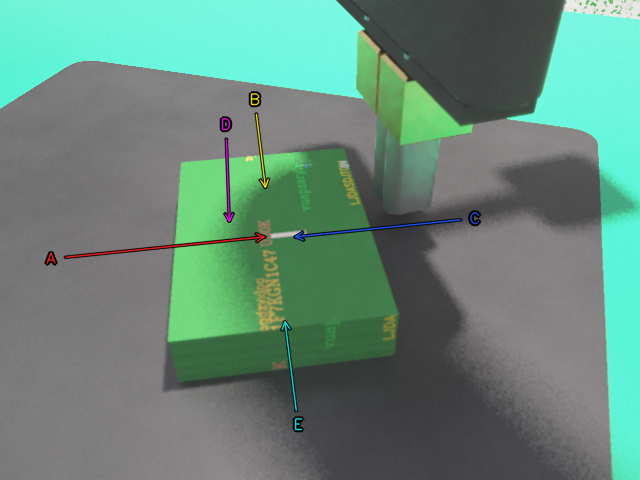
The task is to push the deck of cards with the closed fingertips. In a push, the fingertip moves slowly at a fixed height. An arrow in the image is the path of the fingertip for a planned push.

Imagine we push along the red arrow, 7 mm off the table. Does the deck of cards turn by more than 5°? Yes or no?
Yes
